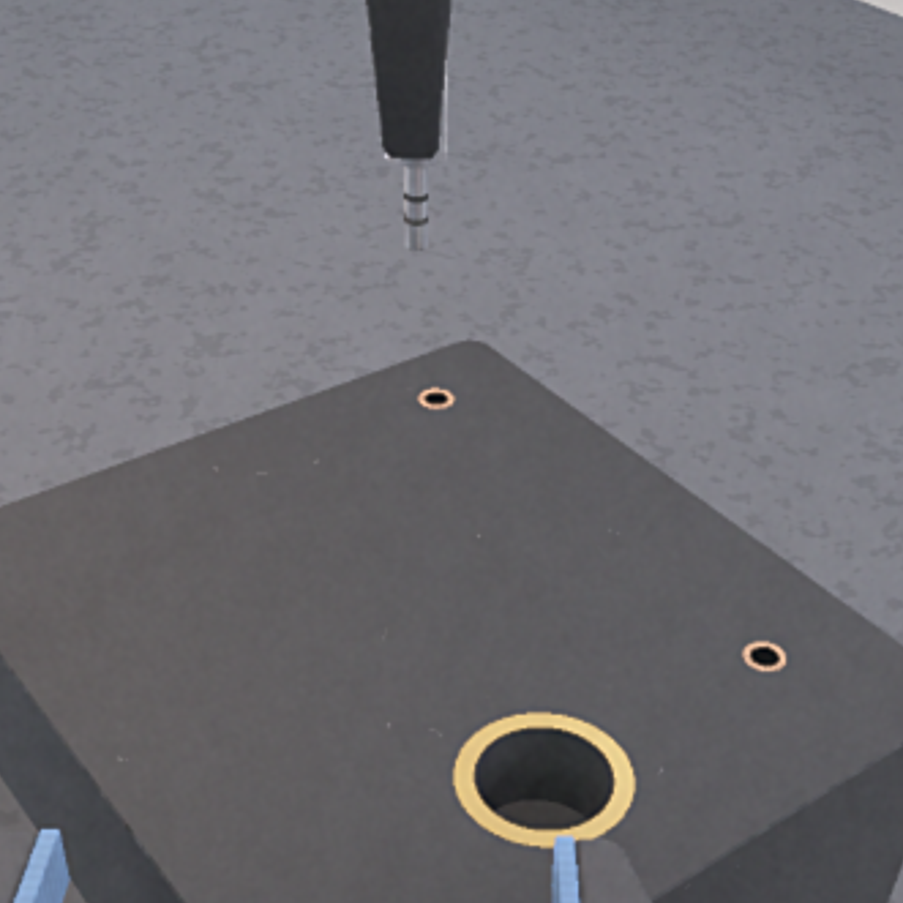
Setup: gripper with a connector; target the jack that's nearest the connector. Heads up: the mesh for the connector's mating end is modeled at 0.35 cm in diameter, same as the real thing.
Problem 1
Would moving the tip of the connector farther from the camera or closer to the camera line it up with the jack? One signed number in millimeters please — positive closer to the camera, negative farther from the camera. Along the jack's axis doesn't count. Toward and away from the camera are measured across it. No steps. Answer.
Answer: -3.4
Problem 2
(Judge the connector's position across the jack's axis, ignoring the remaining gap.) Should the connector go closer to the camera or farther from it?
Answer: Farther
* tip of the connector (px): [416, 247]
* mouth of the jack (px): [436, 399]
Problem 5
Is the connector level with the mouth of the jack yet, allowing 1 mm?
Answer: no
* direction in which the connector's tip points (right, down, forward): [-0.03, 0.71, 0.70]
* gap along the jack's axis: 28.2 mm
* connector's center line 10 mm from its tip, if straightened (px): [416, 182]
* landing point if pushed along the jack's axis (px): [416, 410]
